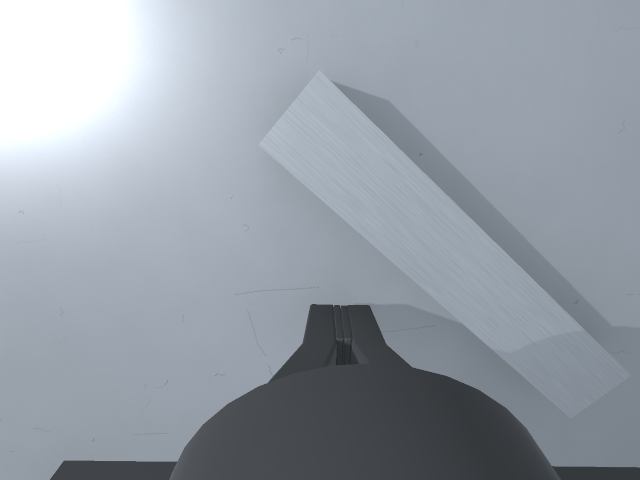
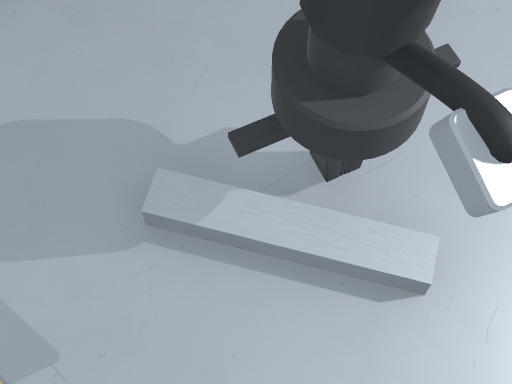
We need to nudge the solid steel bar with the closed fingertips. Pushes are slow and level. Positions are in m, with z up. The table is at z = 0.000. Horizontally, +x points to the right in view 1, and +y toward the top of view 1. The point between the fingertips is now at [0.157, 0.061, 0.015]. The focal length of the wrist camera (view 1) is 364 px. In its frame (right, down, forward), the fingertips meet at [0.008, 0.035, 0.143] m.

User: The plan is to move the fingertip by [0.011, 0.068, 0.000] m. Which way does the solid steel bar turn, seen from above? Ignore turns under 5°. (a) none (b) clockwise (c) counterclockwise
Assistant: b
